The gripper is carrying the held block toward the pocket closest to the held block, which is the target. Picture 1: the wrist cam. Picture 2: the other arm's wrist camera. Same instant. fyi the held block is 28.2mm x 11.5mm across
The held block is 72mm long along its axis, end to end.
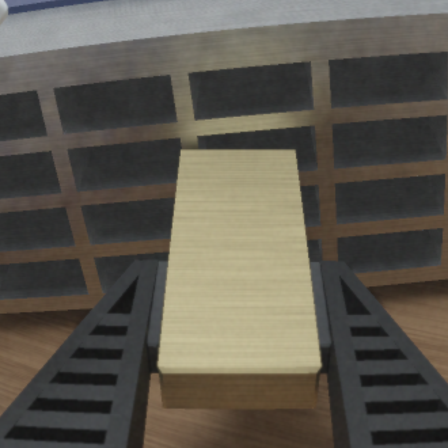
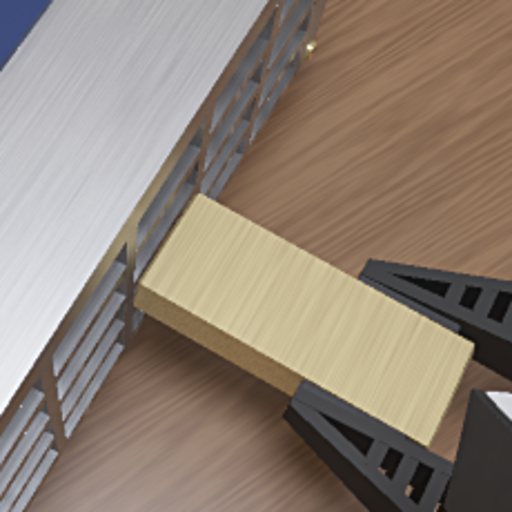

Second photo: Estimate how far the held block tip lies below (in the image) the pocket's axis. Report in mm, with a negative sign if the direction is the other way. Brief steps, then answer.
Leading end at (163, 247), pocket at (166, 220)
Gap along the axis ≈ 2.3 mm
Pushed straight in, it lands at (155, 243)
Its miss has a component of 25.3 px down in the image
Scale that way ≈ 4.32 px/mm
Offset = 25.3 / 4.32 = 5.9 mm
Answer: 5.9
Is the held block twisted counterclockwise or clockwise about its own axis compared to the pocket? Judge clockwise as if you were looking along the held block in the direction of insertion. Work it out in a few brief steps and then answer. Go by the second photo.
Across its leading end, its midline runs from (135, 290) to (190, 206)
Matched to the pocket, that would run from (135, 293) to (191, 203)
So it's rolled about 6° clockwise
Answer: Clockwise
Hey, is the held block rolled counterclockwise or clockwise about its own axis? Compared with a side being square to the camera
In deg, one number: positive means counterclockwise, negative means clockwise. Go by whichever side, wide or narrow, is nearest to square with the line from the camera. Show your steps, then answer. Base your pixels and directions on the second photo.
Across its leading end, its midline runs from (135, 290) to (190, 206)
Square to the camera, that would run from (135, 297) to (192, 197)
So it's rolled about 30° clockwise
Answer: -30
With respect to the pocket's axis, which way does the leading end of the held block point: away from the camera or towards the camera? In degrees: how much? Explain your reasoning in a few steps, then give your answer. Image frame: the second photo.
If it were straight, the held block would be seen about 80° from end-on
It's seen about 84° from end-on
Its tail end leans 84 - 80 = 4° away from the camera, so its leading end points towards the camera
Answer: Towards, 4°
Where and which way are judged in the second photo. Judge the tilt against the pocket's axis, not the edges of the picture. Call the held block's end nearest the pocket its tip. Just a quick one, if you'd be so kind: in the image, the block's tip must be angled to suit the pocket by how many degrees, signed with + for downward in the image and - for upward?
+2°
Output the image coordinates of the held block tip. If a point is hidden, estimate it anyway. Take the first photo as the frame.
(237, 167)
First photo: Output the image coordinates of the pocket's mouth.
(258, 153)
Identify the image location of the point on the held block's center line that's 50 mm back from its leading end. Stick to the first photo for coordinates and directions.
(238, 305)
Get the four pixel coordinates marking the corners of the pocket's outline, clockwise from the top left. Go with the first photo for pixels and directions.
(196, 136), (315, 125), (317, 170), (203, 180)
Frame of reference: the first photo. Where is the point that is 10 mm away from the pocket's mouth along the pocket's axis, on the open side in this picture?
(258, 172)
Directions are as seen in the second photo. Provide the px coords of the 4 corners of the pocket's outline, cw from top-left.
(199, 158), (195, 186), (134, 282), (135, 258)
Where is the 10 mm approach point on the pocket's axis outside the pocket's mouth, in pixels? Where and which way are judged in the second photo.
(204, 240)
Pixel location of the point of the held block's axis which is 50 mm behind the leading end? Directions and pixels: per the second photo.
(354, 354)
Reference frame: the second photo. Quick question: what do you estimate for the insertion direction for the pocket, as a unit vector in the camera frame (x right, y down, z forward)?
[-0.86, -0.47, 0.20]
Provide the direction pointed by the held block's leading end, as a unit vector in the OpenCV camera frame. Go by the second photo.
[-0.86, -0.50, 0.12]
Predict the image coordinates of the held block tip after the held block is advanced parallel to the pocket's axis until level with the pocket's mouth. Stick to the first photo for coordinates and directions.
(238, 163)
